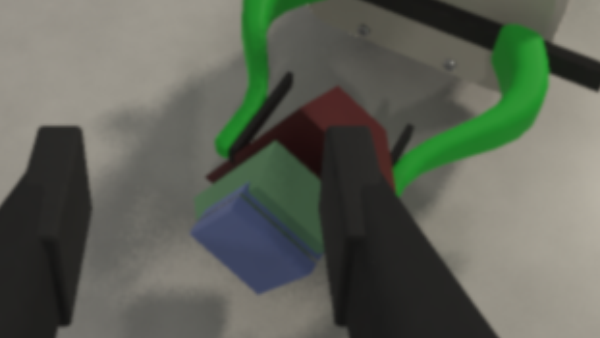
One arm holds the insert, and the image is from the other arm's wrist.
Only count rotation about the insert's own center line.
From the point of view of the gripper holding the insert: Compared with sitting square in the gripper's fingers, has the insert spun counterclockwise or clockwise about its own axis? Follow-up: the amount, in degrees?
30° counterclockwise

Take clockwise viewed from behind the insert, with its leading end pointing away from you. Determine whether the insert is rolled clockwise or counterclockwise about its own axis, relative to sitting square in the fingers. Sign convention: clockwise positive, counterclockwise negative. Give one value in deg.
-30

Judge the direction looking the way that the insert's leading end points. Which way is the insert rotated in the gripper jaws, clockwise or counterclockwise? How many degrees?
30° counterclockwise

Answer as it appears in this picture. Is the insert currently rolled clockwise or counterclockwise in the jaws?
Clockwise
